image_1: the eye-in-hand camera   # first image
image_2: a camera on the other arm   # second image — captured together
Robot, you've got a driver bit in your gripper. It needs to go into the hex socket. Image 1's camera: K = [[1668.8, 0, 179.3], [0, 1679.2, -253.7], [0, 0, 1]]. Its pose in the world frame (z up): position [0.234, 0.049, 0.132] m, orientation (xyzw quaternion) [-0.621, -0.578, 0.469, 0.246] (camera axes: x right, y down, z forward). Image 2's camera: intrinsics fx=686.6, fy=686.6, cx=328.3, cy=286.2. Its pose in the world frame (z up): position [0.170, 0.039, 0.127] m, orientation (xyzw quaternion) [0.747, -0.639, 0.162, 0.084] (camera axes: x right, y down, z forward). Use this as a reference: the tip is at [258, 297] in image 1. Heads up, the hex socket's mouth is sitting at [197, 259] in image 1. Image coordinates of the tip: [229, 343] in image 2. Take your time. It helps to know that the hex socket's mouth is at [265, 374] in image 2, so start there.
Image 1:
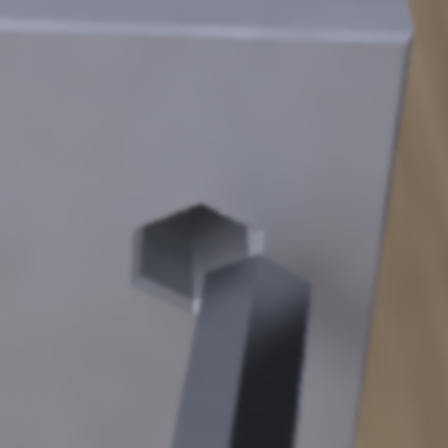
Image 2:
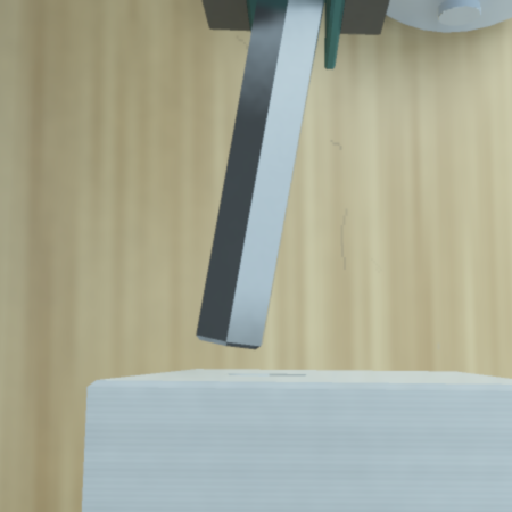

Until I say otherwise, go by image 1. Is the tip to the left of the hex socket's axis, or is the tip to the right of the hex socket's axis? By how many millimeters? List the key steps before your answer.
Tip at [258, 297], hex socket at [197, 259]
Gap along the axis ≈ 2.6 mm
Pushed straight in, it lands at [255, 261]
Its miss has a component of 58.4 px right
Scale that way ≈ 18.66 px/mm
Offset = 58.4 / 18.66 = 3.1 mm
So: right, 3.1 mm
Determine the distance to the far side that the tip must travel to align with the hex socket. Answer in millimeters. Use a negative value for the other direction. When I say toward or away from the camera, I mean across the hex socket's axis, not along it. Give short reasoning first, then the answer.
Image 1: tip at [258, 297], hex socket at [197, 259]
Image 2: tip at [229, 343], hex socket at [265, 374]
Let g be the gap along the axis, d the offset away from image 1's camera, and s the offset to the right in image 1
s ≈ 3.1 mm
In image 1 it looks 2.0 mm out along the axis: 0.7 g + 0.71 d - 0.02 s = 2.0
In image 2 it looks 2.6 mm out along the axis: 1.0 g + 0.03 d = 2.6
Solving: g = 2.6 mm, d = 0.4 mm
So: -0.4
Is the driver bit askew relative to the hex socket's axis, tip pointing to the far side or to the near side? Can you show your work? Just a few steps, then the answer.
If it were straight, the driver bit would be seen about 46° from end-on
It's seen about 41° from end-on
Its tail end leans 46 - 41 = 5° to the near side, so its tip points to the far side
So: far side
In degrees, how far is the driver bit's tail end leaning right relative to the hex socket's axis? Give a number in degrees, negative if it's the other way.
-9
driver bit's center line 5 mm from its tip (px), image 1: [247, 367]
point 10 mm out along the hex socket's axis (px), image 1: [202, 412]
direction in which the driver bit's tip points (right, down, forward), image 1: [0.15, -0.38, 0.91]
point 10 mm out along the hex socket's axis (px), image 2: [267, 259]
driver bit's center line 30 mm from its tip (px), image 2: [291, 3]
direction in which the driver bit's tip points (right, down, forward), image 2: [-0.18, 0.98, -0.02]
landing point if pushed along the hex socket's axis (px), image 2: [228, 374]
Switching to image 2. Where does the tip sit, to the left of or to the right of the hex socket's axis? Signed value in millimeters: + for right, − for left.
-3.1
